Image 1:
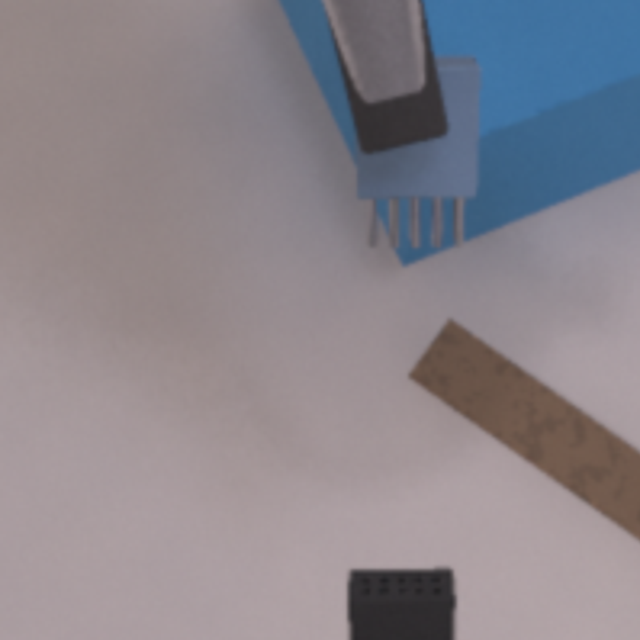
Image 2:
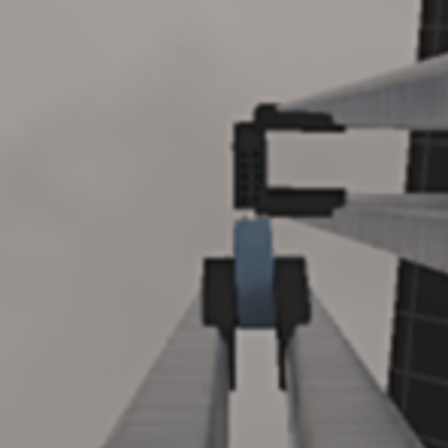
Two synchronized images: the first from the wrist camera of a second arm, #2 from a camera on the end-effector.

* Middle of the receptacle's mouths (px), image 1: [401, 585]
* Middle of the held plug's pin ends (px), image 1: [415, 242]
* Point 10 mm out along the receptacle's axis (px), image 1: [401, 528]
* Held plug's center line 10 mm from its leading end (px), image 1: [415, 158]
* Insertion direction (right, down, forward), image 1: [0.01, 0.85, 0.53]
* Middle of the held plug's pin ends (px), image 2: [253, 245]
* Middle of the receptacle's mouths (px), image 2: [250, 176]
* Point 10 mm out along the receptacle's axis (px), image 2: [250, 189]
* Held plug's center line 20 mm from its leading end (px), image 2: [254, 287]
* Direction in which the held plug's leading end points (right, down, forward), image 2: [0.00, -0.20, 0.98]
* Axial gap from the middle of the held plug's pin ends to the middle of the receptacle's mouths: 51.5 mm
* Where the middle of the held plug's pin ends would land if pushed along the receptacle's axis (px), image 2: [250, 168]
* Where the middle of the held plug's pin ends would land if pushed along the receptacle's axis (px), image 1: [414, 584]
